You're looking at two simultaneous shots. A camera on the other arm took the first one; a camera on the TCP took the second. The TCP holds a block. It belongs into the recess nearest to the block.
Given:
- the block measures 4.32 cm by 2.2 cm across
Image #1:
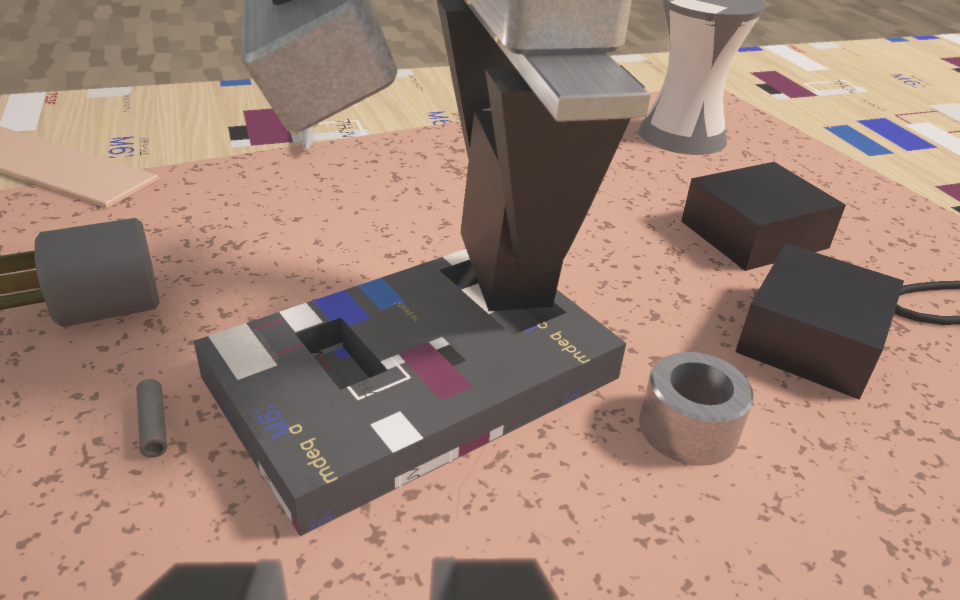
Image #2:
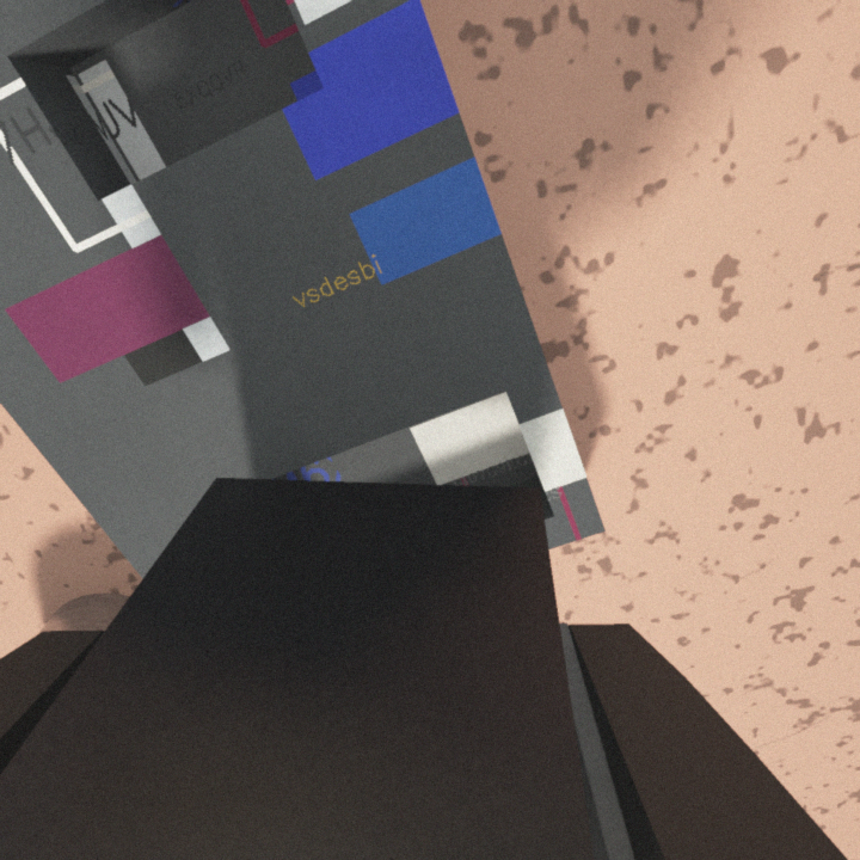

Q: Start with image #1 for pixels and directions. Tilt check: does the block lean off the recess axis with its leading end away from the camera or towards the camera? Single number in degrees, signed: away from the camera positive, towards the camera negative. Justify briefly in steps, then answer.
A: If it were straight, the block would be seen about 56° from end-on
It's seen about 52° from end-on
Its rear end leans 56 - 52 = 4° towards the camera, so its leading end points away from the camera
Answer: 4

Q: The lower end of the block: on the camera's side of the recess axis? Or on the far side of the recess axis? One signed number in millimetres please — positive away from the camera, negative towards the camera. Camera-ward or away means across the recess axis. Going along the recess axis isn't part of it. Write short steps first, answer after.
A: Image #1: leading end at (504, 268), recess at (501, 290)
Image #2: leading end at (379, 547), recess at (396, 504)
Let g be the gap along the axis, d the offset away from image #1's camera, and s the offset to the right in image #1
s ≈ 0.5 mm
In image #1 it looks 7.8 mm out along the axis: 0.81 g + 0.58 d = 7.8
In image #2 it looks -1.9 mm across the axis (right is positive): 0.98 d - 0.2 s = -1.9
Solving: g = 10.9 mm, d = -1.8 mm
Answer: -1.8

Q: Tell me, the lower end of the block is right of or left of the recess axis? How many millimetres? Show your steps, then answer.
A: Leading end at (504, 268), recess at (501, 290)
Gap along the axis ≈ 10.9 mm
Pushed straight in, it lands at (502, 293)
Its miss has a component of 1.4 px right
Scale that way ≈ 2.81 px/mm
Offset = 1.4 / 2.81 = 0.5 mm
Answer: right, 0.5 mm

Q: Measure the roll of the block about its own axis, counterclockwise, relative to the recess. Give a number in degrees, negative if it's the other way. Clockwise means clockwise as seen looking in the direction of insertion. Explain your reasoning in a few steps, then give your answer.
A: Across its leading end, its midline runs from (473, 270) to (534, 266)
Matched to the recess, that would run from (478, 277) to (529, 259)
So it's rolled about 22° clockwise
Answer: -22
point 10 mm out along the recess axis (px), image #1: (503, 267)
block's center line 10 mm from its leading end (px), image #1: (508, 245)
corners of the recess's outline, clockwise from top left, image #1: (438, 269), (490, 252), (567, 312), (513, 335)
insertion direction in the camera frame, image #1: [-0.05, 0.80, 0.59]
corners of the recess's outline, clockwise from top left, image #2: (234, 493), (505, 390), (554, 516), (305, 600)
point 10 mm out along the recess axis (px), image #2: (393, 544)
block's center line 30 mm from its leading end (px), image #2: (331, 749)
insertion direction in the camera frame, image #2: [0.00, -0.44, 0.90]
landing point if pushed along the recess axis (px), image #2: (384, 504)
